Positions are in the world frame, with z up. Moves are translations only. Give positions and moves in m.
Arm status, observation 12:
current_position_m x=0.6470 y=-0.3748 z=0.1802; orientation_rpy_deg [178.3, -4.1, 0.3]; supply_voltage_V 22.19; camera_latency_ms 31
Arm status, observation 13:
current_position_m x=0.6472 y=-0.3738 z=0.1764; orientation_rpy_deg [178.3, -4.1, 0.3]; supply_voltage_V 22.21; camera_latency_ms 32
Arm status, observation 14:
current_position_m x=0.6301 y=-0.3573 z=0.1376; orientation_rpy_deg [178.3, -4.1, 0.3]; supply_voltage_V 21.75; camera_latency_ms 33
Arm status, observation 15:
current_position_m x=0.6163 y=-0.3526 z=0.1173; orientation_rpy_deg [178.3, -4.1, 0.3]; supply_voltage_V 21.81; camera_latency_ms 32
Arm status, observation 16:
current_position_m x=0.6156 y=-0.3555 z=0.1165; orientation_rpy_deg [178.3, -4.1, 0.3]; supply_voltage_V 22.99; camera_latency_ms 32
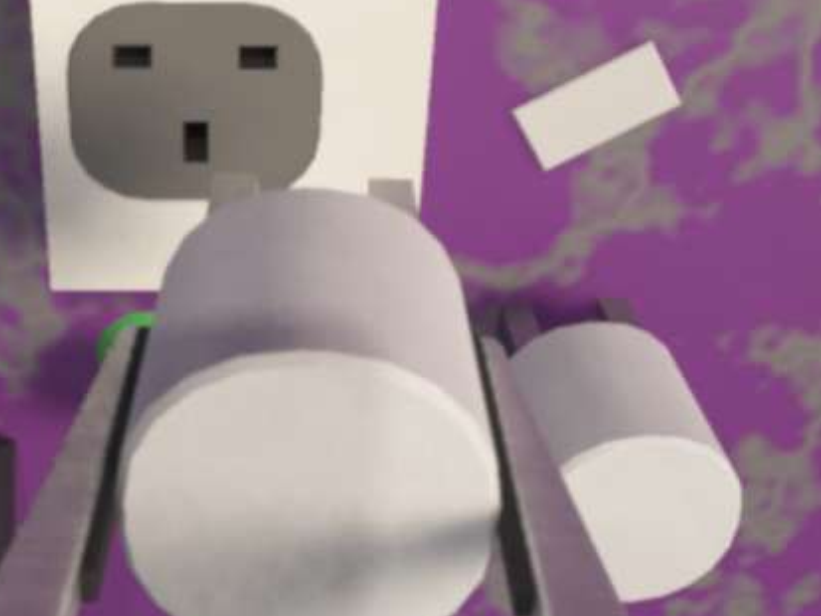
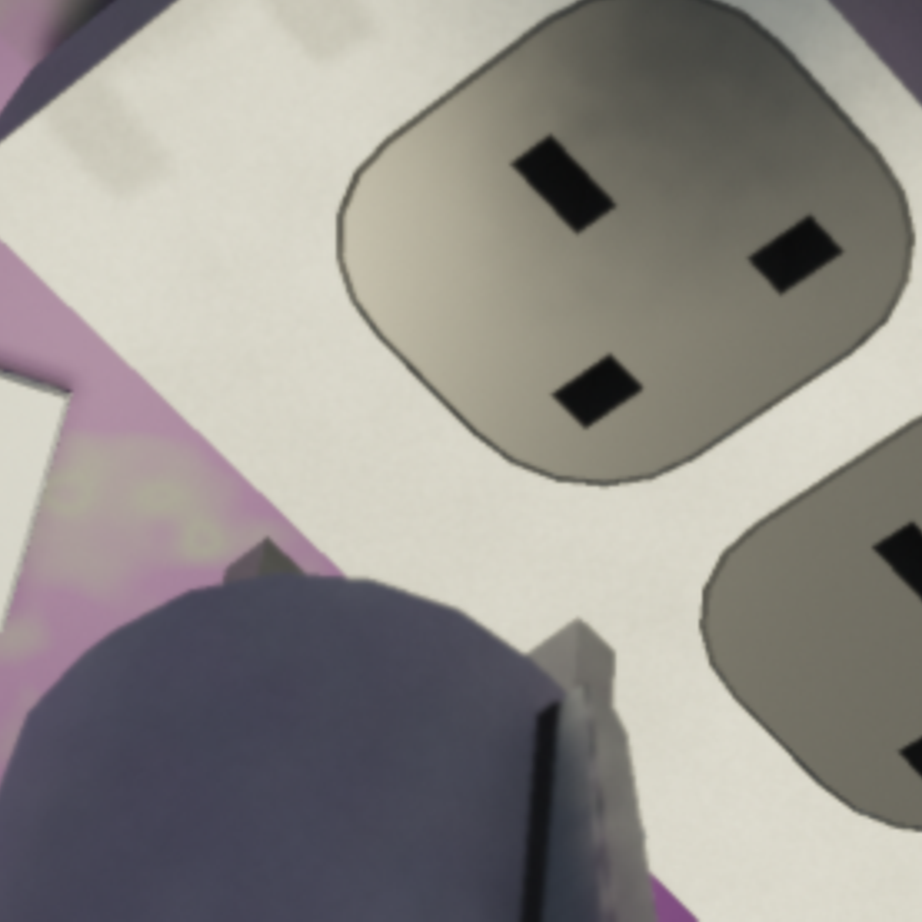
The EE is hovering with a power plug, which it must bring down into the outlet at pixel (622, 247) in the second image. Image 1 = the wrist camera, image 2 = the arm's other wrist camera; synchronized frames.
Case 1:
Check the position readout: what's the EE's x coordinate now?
0.6156 m
